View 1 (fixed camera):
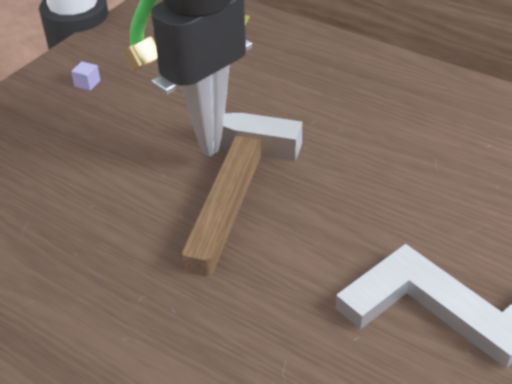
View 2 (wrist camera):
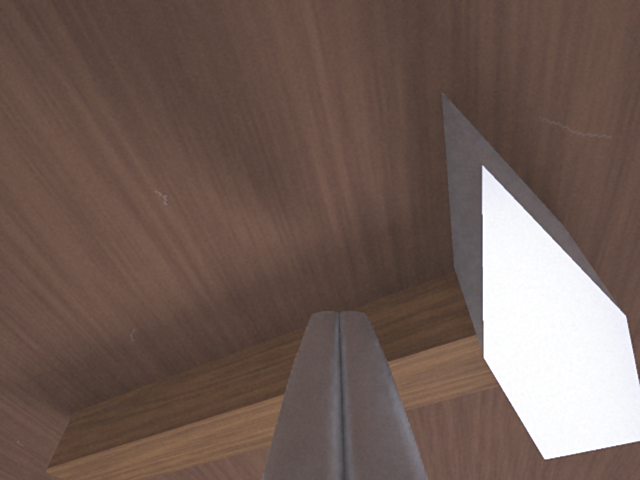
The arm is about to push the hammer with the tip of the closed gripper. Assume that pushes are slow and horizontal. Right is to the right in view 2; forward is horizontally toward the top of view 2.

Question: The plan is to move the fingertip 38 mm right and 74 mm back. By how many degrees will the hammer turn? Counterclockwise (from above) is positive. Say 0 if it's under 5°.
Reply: 57

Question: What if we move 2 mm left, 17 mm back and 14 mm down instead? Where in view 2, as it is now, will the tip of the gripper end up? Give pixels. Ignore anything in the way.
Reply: [328, 318]

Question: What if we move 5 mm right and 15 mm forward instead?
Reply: [361, 280]

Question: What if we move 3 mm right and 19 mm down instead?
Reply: [346, 268]

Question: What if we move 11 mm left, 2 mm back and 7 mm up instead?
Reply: [295, 348]
